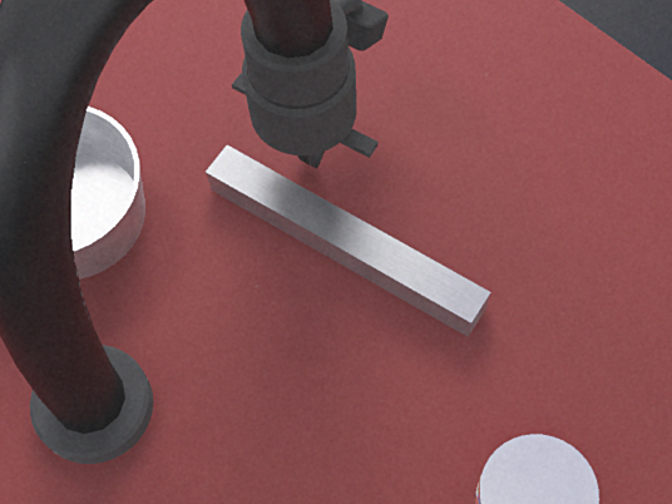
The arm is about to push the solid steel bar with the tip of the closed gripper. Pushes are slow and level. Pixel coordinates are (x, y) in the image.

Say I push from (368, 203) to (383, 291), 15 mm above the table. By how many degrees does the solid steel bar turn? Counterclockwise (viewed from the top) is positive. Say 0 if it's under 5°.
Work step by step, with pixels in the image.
In the image, it goes mostly down.
The center of mass is at (344, 238).
The push's line passes right of the center of mass.
Pushing down, right of the center of mass, turns it clockwise.
Answer: -16
